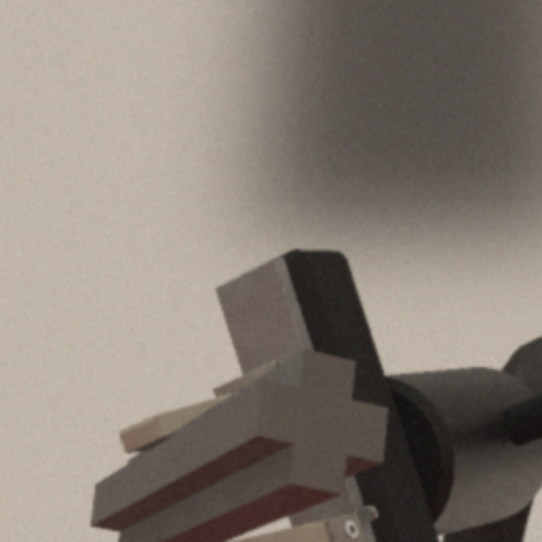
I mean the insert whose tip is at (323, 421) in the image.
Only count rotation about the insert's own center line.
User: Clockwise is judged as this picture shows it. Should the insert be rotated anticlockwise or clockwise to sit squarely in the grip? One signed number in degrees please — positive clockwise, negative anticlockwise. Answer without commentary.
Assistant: -25
